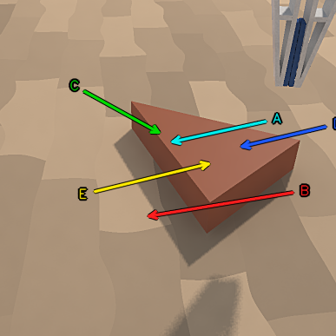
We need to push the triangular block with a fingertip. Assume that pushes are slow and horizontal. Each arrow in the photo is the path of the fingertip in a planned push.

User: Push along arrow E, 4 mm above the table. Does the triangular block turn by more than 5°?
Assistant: No.
